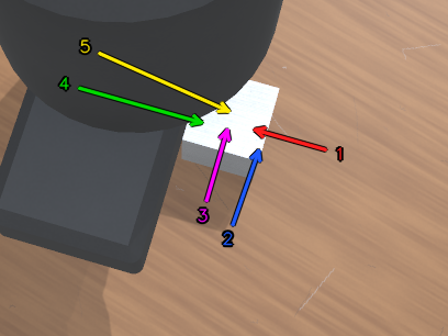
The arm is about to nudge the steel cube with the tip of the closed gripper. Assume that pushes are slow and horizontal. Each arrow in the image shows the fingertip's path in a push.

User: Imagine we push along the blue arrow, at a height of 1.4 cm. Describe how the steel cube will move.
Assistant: It slides, and turns counterclockwise by about 20° (seen from above).
